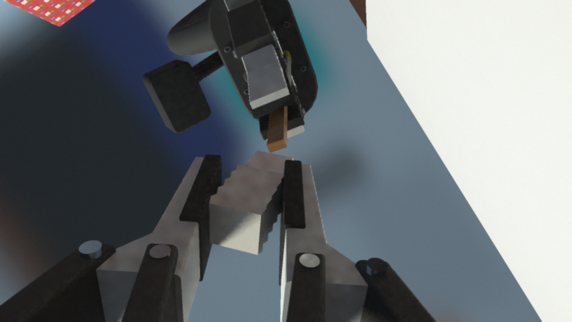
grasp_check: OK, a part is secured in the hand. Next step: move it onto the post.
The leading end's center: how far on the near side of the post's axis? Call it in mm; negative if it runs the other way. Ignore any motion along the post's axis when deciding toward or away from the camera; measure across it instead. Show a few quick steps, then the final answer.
Leading end at (273, 166), post at (276, 146)
Gap along the axis ≈ 18.6 mm
Pushed straight on, it lands at (275, 143)
Its miss has a component of 2.7 px to the near side
Scale that way ≈ 2.06 px/mm
Offset = 2.7 / 2.06 = 1.3 mm
Answer: 1.3

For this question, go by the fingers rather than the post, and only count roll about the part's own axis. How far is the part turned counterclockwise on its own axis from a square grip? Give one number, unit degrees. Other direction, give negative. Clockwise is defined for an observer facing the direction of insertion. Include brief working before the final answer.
Across its leading end, its midline runs from (255, 162) to (292, 170)
Square in the fingers, that would run from (255, 163) to (292, 169)
So it's rolled about 1° clockwise
Answer: -1

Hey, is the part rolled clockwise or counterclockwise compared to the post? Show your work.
Across its leading end, its midline runs from (255, 162) to (292, 170)
Matched to the post, that would run from (256, 170) to (291, 162)
So it's rolled about 26° clockwise
Answer: Clockwise

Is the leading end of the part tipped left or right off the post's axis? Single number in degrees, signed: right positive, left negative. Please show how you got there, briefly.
Leading end at (273, 166)
30 mm back along its center line: (248, 206)
If it were straight, that would be at (270, 216)
The difference has a component of 22.8 px left
At about 3.13 px/mm, that's 22.8 / 3.13 = 7.3 mm
Its back end leans asin(7.3 / 30) = 14° that way, so its leading end points right
Answer: 14

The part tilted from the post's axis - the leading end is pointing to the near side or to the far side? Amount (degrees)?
Far side, 5°

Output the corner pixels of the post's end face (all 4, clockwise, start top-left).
(266, 145), (283, 139), (287, 147), (269, 152)

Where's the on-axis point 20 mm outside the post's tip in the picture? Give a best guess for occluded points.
(275, 171)

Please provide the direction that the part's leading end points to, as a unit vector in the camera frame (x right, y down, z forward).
[0.25, -0.41, 0.88]

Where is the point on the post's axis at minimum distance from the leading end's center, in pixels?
(275, 169)

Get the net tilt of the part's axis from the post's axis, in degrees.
15°
